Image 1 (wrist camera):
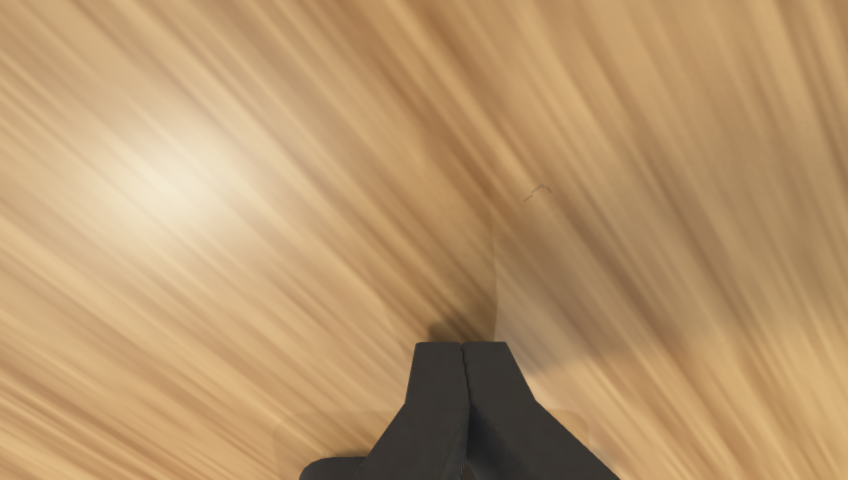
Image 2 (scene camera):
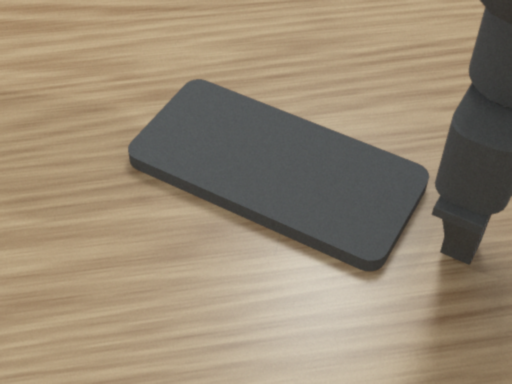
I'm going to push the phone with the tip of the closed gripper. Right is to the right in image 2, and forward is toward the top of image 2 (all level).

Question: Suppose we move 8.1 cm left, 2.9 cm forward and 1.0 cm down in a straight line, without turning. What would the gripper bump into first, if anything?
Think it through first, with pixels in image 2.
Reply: Path of the gripper's tip: (460, 246) to (300, 213)
Height above the table: 0.4 cm to -0.6 cm
After 2.4 cm, a finger hits the phone at (396, 235).
Answer: The phone
